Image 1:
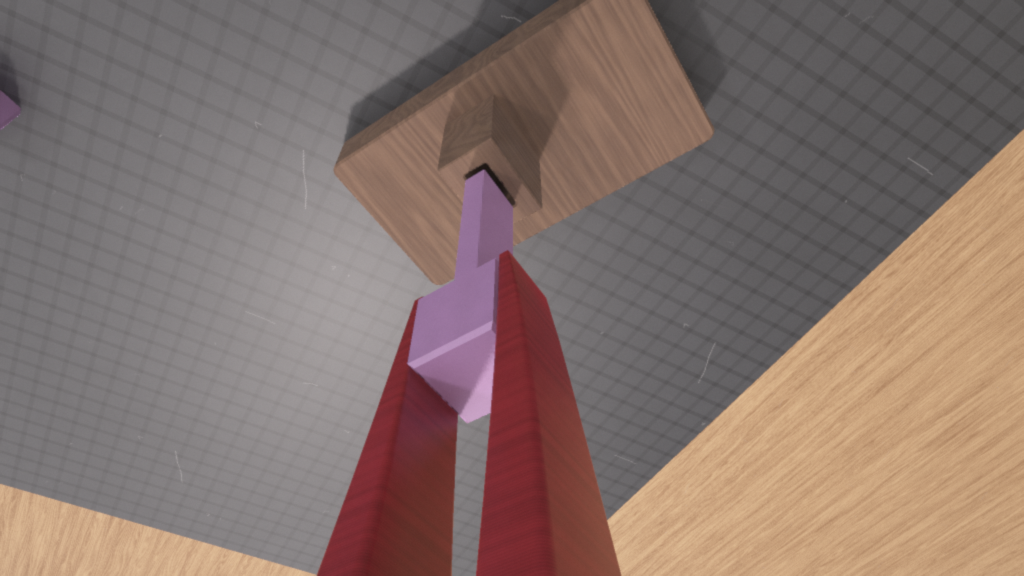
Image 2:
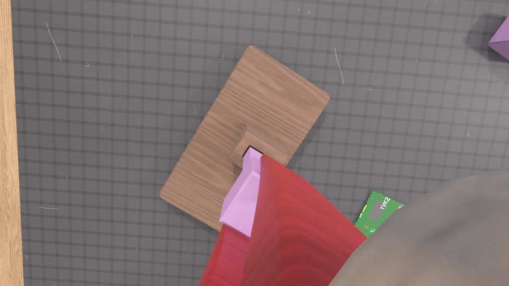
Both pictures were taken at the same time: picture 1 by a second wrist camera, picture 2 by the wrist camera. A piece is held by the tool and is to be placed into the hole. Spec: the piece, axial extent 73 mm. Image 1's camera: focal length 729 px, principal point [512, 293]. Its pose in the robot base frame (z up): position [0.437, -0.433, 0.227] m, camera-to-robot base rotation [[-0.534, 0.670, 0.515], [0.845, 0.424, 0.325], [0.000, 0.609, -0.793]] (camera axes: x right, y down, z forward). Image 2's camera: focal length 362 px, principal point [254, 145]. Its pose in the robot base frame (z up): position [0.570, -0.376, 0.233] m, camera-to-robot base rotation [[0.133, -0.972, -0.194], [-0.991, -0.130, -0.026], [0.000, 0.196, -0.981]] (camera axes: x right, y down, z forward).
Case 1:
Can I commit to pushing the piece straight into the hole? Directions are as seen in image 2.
Yes. It's lined up and straight, so slide it straight in.
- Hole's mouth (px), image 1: [490, 190]
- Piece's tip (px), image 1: [489, 194]
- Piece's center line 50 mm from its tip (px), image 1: [483, 305]
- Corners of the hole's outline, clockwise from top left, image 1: [463, 176], [486, 162], [516, 204], [495, 216]
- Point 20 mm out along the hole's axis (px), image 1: [488, 228]
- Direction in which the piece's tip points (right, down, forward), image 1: [0.00, -0.61, 0.80]
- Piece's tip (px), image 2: [258, 159]
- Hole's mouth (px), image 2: [258, 159]
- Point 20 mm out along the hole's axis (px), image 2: [258, 168]
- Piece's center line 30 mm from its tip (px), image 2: [259, 175]
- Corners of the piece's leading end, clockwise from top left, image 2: [250, 146], [273, 161], [266, 171], [243, 157]
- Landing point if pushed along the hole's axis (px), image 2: [258, 158]
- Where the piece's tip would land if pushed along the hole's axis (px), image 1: [489, 191]
